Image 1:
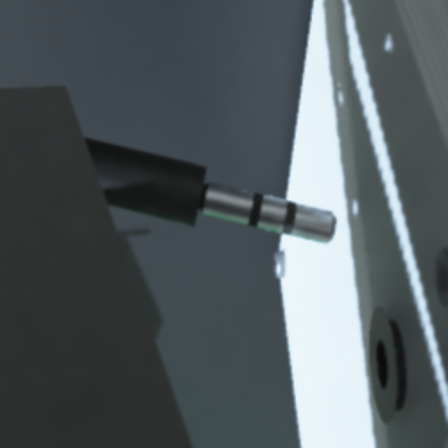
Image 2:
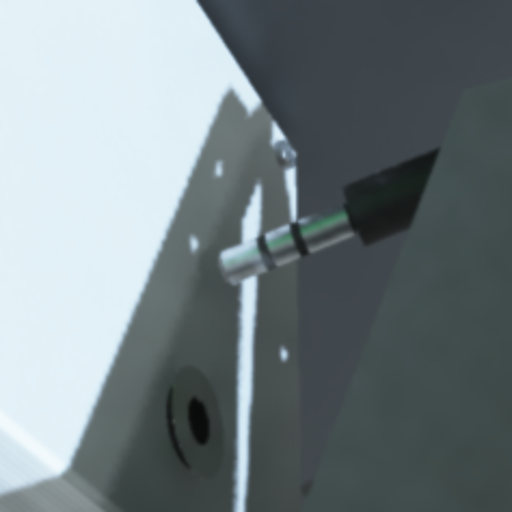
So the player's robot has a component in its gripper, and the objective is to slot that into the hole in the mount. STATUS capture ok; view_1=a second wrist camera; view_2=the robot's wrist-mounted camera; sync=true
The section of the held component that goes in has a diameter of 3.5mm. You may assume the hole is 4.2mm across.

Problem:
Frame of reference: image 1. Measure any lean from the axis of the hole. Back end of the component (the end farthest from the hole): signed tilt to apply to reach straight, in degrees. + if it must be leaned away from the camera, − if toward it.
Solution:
-1.9°

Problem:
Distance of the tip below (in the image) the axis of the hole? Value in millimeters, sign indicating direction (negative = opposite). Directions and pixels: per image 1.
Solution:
-12.2

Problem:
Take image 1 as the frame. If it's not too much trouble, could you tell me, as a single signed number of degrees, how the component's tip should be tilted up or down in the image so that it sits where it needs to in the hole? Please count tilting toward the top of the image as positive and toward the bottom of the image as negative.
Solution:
+11.7°

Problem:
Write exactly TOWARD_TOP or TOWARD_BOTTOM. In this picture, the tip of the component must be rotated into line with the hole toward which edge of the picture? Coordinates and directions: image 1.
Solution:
TOWARD_TOP

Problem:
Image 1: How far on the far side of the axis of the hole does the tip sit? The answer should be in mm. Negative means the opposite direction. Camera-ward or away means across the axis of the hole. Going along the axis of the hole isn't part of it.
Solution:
+9.9

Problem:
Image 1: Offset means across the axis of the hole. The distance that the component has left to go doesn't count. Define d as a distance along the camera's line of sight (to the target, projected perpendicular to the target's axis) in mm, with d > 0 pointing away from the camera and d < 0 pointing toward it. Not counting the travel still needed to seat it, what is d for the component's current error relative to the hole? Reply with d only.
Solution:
9.9
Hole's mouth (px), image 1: (382, 363)
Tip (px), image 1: (334, 228)
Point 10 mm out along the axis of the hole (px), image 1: (268, 357)
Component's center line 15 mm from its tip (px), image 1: (191, 194)
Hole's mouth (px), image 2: (198, 421)
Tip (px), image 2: (222, 270)
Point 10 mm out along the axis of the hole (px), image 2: (302, 387)
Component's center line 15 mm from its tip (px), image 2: (362, 212)
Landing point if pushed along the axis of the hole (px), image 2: (205, 275)
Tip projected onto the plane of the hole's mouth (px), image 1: (352, 229)

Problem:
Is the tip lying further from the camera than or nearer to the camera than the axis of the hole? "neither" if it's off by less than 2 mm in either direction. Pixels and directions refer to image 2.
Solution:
Further

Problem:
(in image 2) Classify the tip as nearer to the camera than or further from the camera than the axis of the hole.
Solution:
Further
